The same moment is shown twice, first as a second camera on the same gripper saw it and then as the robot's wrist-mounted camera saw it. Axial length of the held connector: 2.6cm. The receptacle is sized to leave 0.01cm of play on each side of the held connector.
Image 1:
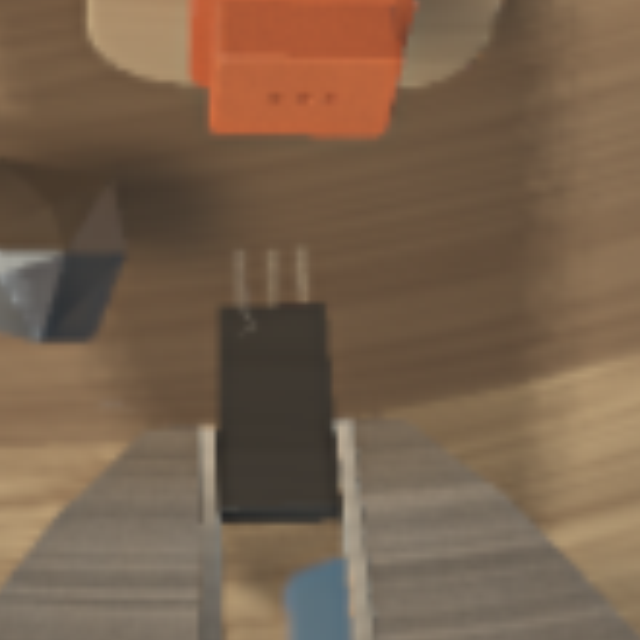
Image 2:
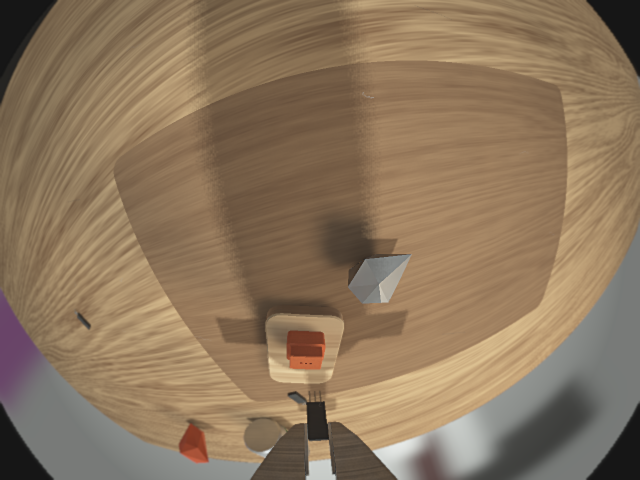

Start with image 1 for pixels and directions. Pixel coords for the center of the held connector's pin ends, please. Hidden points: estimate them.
x=270, y=251

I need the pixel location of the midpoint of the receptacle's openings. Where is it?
x=304, y=100

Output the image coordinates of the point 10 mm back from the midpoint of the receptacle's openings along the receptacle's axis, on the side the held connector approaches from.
x=310, y=183

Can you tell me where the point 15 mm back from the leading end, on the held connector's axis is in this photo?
x=275, y=396

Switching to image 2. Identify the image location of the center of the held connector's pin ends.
x=314, y=391

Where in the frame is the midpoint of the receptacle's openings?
x=305, y=363

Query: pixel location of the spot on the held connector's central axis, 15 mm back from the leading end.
x=316, y=418

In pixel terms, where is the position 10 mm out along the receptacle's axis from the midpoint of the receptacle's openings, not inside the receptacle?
x=306, y=378

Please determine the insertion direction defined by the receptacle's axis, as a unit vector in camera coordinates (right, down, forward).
[-0.06, -0.38, 0.92]

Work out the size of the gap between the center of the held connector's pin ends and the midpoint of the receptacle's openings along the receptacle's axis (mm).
18 mm

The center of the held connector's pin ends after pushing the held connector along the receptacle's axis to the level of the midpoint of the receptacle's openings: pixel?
x=313, y=363

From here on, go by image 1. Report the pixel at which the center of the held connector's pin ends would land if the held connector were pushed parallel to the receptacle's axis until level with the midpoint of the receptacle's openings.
x=263, y=99

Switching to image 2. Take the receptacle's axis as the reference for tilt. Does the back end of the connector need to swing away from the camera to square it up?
No

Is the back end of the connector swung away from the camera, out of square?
Yes

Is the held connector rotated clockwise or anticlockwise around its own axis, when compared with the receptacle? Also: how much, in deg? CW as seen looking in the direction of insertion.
Unclear from this view: somewhere between 26.0° clockwise and 12.0° anticlockwise. I'd look again from closer, or from another side.

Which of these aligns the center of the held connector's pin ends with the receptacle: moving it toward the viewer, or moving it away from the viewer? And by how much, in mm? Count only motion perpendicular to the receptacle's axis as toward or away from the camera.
0 mm

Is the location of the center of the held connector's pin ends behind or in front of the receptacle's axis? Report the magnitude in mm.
0 mm

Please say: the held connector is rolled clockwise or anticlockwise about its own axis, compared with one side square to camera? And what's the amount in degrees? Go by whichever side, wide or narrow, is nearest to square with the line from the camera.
Hard to tell from this view: probably between 33.0° clockwise and 6.0° anticlockwise. I'd look again from closer, or from another side.

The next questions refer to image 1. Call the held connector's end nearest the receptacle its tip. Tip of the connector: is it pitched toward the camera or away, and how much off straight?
Away, 3.2°

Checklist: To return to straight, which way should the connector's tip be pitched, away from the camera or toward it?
The tip should be pitched 3.2° toward the camera.
